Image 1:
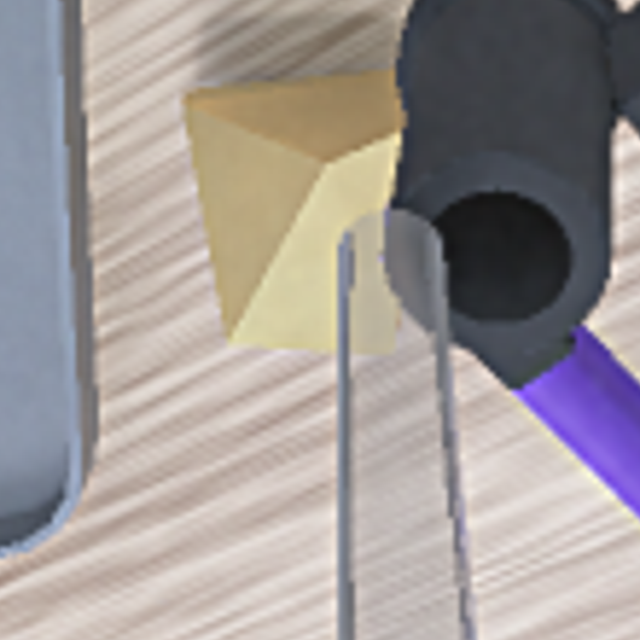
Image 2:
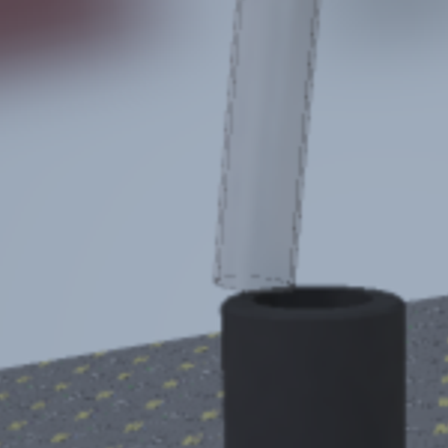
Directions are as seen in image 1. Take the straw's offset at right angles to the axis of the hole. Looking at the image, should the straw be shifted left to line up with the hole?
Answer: No
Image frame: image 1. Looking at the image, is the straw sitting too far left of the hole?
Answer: Yes
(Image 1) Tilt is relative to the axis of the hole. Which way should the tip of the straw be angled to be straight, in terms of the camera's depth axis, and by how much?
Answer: Toward the camera, 2.9°
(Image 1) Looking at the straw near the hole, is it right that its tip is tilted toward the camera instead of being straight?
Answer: No
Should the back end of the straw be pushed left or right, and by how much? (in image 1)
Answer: Left, 5.3°
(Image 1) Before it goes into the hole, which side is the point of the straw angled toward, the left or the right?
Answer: It's angled toward the left.
